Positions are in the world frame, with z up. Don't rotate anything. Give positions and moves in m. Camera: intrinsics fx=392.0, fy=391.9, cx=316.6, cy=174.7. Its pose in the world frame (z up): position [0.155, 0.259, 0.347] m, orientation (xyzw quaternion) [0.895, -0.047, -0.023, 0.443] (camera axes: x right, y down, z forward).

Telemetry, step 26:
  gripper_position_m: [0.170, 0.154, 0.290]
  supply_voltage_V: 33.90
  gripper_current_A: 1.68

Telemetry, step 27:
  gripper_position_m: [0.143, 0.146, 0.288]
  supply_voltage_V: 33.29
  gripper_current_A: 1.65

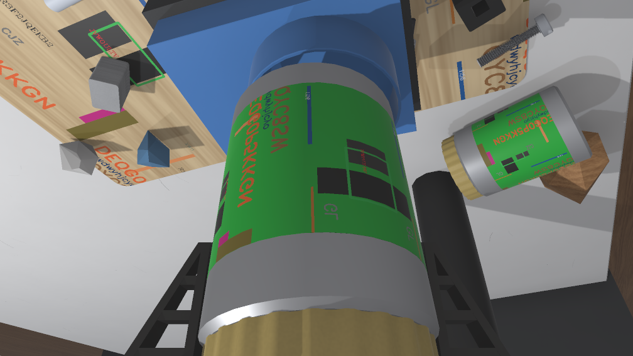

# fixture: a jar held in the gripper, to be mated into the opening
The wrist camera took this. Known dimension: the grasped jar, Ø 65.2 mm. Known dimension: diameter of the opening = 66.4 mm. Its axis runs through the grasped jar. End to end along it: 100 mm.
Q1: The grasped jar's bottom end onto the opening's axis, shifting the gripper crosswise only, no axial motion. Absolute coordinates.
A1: [0.147, 0.140, 0.288]
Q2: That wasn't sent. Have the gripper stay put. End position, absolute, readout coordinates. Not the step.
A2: [0.143, 0.146, 0.288]
